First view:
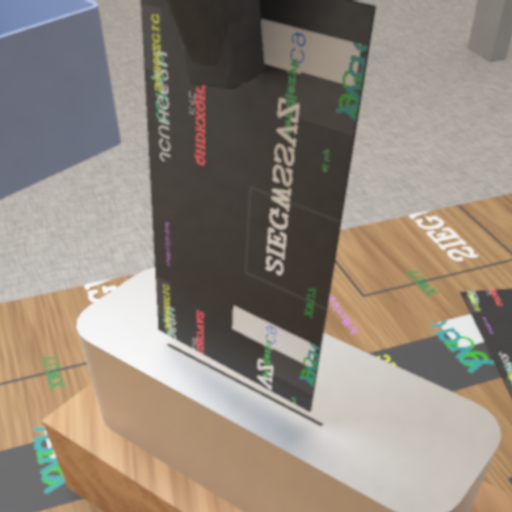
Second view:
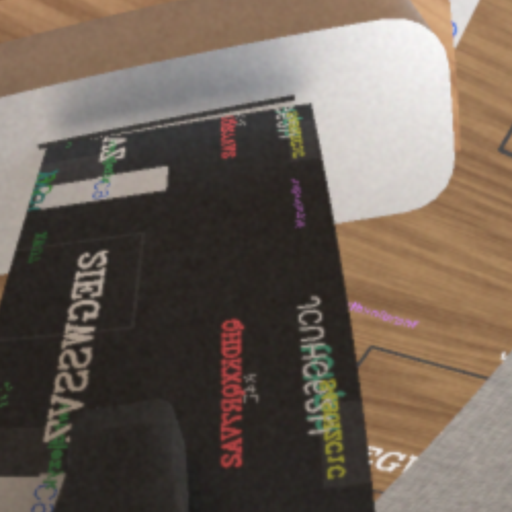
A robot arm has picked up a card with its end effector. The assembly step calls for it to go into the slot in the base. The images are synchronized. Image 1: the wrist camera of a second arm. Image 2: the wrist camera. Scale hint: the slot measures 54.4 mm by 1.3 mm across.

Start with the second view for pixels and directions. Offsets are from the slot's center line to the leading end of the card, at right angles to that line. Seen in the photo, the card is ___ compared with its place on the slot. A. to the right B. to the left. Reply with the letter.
A
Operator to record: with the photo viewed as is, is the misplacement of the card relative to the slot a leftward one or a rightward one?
Rightward
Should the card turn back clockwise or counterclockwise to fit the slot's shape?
counterclockwise
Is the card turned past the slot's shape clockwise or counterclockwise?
clockwise
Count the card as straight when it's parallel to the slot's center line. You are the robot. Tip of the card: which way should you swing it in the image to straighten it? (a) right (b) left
a
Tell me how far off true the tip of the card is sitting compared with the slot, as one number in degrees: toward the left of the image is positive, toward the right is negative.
3°
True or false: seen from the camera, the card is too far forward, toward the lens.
True
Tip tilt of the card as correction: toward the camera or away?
As correction, the tip should be tilted 6° away from the camera.
